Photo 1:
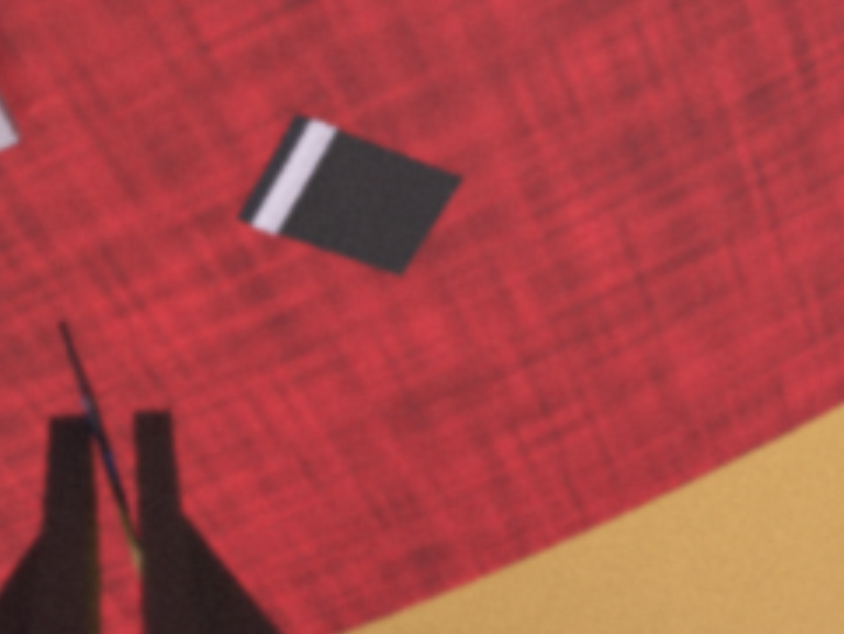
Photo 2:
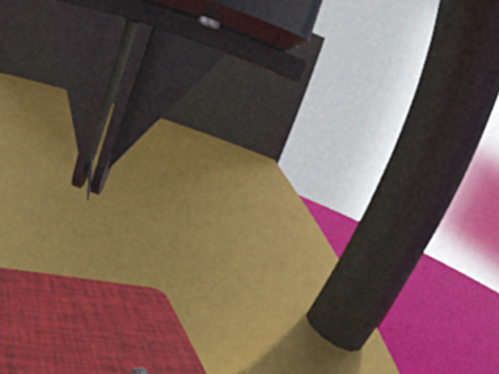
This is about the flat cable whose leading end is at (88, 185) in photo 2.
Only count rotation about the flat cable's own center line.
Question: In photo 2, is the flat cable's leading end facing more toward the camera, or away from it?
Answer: toward
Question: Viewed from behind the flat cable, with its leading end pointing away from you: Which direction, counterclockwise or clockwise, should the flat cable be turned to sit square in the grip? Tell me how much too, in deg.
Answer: counterclockwise, 15°
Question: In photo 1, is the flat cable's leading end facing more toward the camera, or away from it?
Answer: toward
